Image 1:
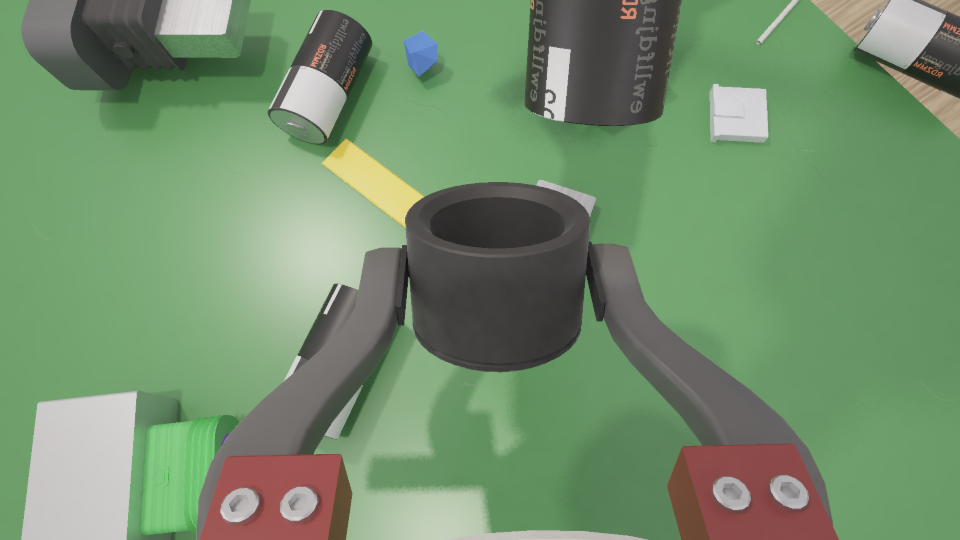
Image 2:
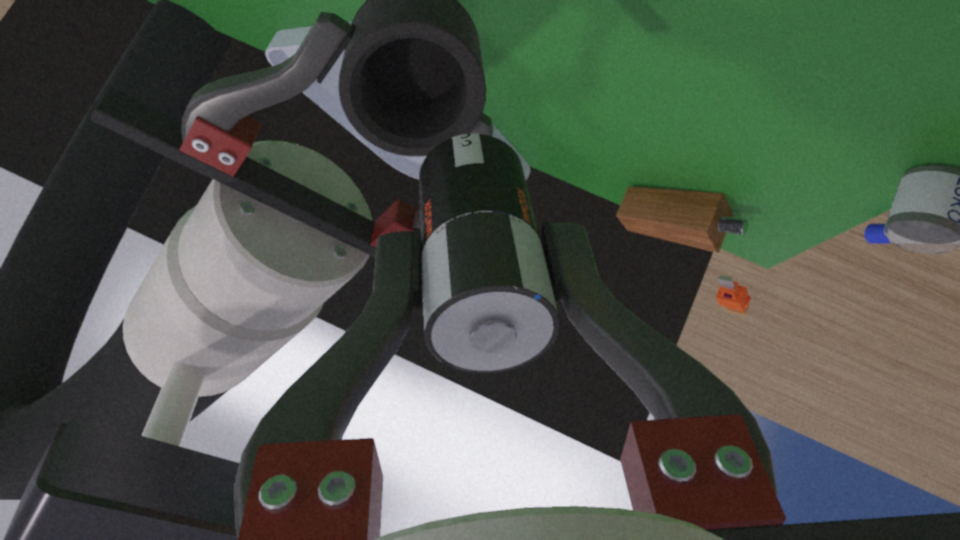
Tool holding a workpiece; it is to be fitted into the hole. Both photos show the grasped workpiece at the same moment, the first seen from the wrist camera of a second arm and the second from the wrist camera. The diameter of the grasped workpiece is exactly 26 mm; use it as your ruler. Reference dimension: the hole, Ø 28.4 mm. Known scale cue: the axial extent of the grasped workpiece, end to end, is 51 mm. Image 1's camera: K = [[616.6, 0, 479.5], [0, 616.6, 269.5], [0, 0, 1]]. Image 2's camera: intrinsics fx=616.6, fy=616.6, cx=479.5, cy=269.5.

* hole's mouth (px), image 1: [497, 213]
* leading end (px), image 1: [592, 108]
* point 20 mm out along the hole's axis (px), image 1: [497, 117]
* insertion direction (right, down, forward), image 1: [0.01, 0.88, 0.48]
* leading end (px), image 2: [471, 178]
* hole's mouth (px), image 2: [413, 94]
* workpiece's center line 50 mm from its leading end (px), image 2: [492, 333]
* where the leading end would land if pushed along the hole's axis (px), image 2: [467, 132]
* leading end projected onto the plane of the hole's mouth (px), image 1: [584, 213]
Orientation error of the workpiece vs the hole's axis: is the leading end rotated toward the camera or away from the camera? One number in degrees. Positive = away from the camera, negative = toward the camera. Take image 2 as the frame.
-1
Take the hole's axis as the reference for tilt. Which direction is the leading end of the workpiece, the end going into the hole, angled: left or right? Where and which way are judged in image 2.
left
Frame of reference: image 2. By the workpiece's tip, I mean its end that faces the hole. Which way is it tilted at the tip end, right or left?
left
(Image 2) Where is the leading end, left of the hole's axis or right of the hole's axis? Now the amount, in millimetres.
right, 14.0 mm
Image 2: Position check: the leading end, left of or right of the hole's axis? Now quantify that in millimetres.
right, 14.0 mm
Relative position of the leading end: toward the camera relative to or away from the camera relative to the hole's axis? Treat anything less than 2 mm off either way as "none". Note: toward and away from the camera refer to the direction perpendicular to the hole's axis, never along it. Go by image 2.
away
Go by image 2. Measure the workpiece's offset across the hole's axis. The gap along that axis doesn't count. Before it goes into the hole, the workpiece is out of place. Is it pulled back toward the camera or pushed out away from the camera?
Pushed out
